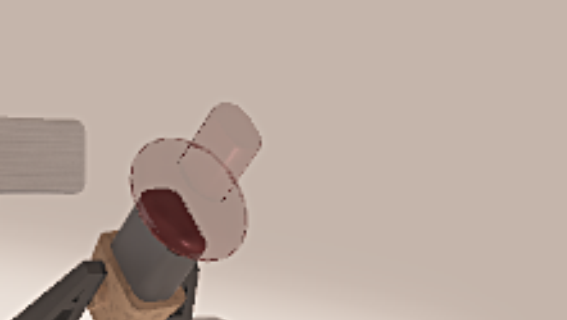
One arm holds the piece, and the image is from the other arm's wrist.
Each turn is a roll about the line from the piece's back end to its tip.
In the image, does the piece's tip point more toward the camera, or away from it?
Toward
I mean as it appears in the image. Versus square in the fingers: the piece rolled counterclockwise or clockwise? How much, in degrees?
8 degrees counterclockwise
